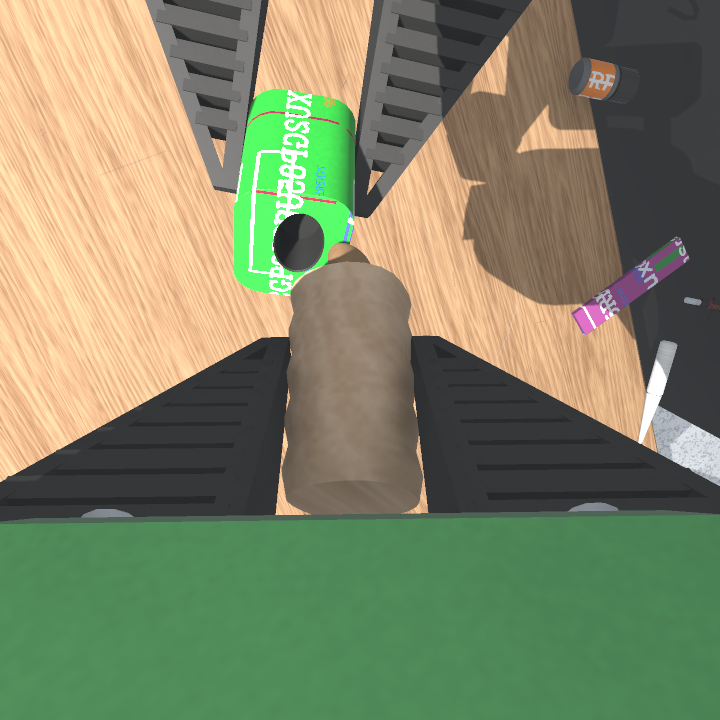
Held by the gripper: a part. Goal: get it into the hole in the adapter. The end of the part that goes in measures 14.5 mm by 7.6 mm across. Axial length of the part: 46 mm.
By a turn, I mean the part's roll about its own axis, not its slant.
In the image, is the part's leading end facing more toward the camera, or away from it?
away
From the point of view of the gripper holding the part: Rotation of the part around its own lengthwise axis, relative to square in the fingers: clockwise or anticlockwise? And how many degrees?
anticlockwise, 22°
